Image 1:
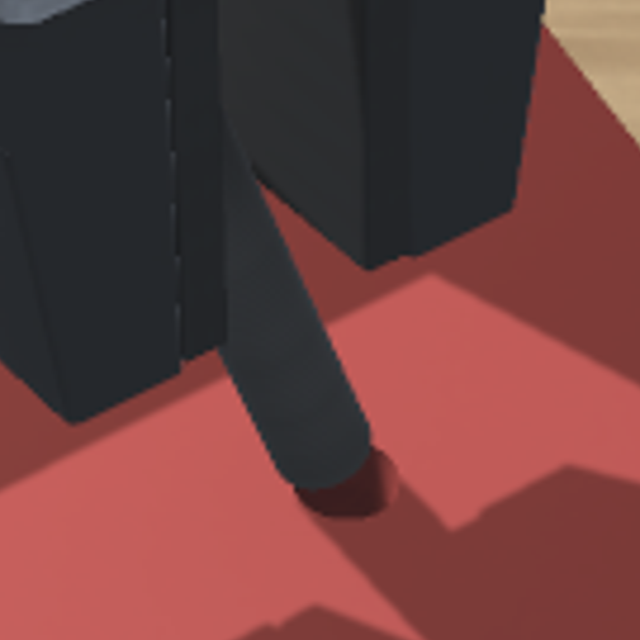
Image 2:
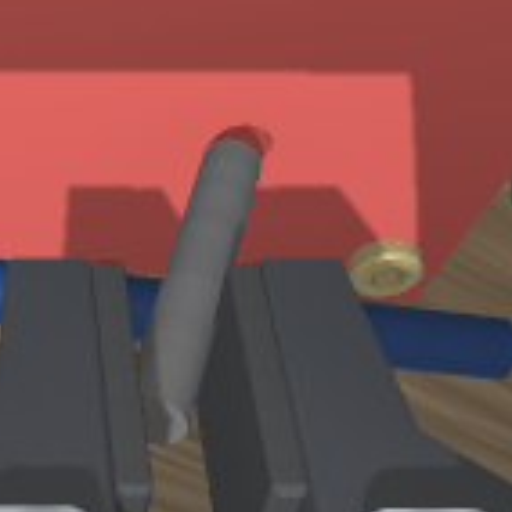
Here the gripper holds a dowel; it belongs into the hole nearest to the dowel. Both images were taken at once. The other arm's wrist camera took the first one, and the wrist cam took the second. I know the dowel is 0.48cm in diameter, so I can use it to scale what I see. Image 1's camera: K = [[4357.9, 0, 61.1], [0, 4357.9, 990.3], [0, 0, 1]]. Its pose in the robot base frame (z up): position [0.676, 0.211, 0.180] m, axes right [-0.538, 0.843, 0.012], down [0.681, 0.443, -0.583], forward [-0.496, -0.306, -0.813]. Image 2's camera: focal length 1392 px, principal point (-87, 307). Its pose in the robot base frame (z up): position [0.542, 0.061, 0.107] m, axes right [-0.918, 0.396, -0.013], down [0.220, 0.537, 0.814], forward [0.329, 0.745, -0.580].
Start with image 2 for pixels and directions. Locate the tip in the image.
(231, 163)

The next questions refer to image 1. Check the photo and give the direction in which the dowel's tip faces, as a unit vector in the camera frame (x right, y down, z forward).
[0.33, 0.48, 0.81]

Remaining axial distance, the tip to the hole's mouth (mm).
2.3 mm

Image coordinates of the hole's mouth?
(345, 479)

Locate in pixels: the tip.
(322, 447)

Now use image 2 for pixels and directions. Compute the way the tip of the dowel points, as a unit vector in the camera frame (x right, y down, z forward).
[0.34, -0.69, 0.64]

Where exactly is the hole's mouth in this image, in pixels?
(240, 146)

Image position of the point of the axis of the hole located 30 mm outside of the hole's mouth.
(294, 468)

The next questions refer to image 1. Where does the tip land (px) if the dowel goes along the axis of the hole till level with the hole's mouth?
(319, 481)

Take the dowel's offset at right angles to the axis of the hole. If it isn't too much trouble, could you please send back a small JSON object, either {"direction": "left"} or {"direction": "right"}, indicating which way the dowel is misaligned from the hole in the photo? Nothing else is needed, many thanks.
{"direction": "left"}

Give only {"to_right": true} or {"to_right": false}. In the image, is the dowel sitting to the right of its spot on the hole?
{"to_right": false}

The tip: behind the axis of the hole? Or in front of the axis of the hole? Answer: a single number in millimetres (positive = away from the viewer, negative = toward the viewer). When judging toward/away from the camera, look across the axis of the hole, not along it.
-0.3

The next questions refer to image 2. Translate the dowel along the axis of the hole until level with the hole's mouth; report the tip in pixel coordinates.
(228, 141)

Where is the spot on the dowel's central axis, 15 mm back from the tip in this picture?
(193, 289)

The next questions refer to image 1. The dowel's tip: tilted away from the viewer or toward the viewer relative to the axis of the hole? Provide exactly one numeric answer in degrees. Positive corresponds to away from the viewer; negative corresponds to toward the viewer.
7
